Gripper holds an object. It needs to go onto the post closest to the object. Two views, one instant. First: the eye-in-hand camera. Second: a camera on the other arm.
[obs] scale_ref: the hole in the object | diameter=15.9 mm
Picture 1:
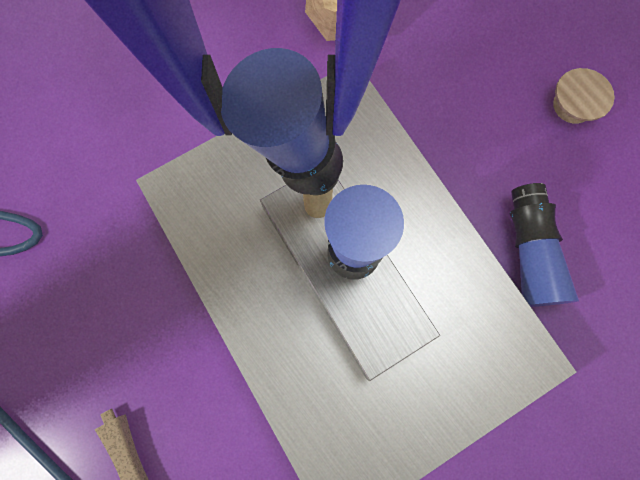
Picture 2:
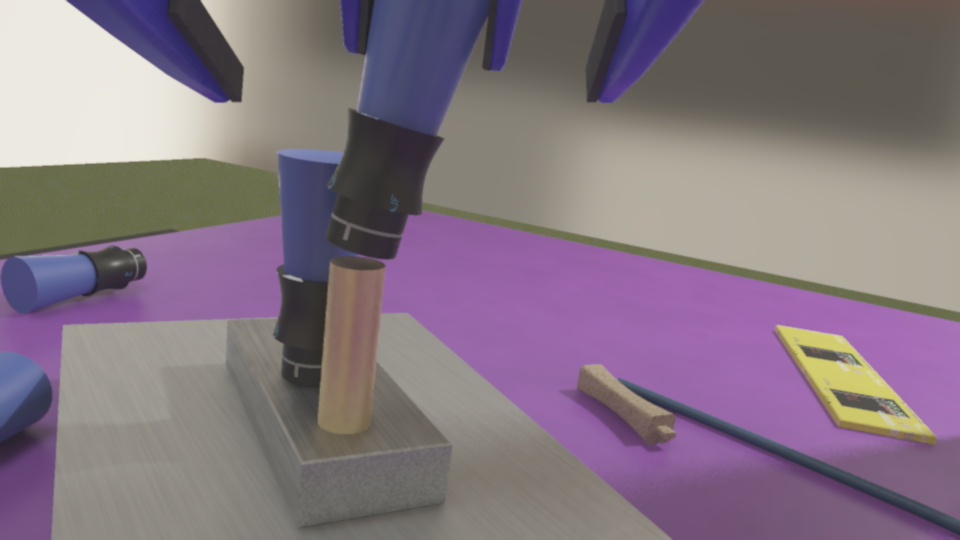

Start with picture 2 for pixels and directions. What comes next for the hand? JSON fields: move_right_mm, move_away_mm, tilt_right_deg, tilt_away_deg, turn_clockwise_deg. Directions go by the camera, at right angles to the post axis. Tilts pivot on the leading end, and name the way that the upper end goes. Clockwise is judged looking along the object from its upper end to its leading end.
{"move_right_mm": -0.4, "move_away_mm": -2.1, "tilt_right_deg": -11, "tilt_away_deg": -1, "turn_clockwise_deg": 0}
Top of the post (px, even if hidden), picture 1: (317, 172)
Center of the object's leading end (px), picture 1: (317, 173)
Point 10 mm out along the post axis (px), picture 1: (317, 163)
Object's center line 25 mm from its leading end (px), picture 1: (305, 154)
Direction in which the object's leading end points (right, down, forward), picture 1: [0.18, 0.17, 0.97]
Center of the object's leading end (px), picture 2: (360, 247)
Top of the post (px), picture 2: (358, 263)
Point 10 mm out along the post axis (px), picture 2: (361, 228)
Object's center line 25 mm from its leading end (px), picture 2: (385, 162)
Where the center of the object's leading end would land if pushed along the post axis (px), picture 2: (359, 261)
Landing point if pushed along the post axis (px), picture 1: (317, 176)
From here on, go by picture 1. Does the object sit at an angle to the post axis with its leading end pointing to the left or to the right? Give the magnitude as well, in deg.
Right, 10°
